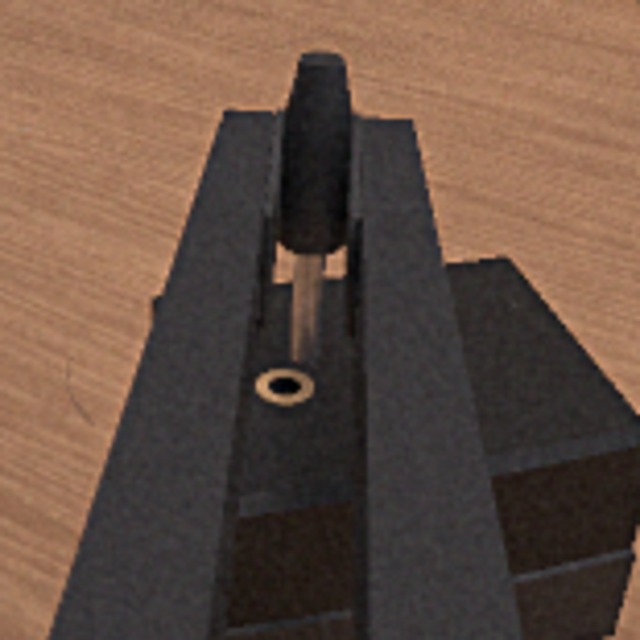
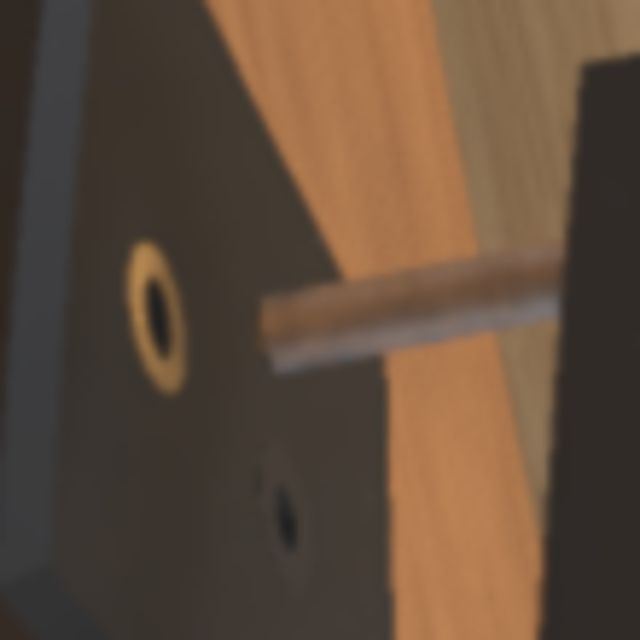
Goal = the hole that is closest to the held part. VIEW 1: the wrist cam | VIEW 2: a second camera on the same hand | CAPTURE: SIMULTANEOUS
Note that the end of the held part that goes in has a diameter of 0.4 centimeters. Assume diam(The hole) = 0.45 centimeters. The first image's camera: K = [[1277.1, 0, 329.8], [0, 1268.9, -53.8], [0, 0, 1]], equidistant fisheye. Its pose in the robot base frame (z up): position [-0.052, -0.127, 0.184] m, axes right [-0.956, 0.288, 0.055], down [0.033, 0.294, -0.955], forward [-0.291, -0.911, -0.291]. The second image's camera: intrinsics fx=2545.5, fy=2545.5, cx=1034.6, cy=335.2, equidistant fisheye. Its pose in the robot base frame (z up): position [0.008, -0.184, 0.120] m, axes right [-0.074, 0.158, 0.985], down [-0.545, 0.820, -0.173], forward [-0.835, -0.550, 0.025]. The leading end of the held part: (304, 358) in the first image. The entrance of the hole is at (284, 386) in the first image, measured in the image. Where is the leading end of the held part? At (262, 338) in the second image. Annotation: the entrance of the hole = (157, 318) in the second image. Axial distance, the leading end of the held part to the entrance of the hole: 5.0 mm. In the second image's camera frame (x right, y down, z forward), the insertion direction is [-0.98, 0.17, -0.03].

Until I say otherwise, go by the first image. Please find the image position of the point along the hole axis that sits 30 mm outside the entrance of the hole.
(294, 194)
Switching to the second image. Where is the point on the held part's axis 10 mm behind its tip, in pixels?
(448, 300)
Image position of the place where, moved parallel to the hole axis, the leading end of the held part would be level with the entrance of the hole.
(171, 355)
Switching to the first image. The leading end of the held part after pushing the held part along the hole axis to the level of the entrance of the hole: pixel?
(302, 388)
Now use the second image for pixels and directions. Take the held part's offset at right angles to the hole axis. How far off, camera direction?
1.2 mm too far from the camera.
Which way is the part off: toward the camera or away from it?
Away from the camera, 1.2 mm.
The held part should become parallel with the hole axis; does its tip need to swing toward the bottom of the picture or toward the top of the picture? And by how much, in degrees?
up, 1°
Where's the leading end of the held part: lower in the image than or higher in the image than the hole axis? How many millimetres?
lower, 2.0 mm
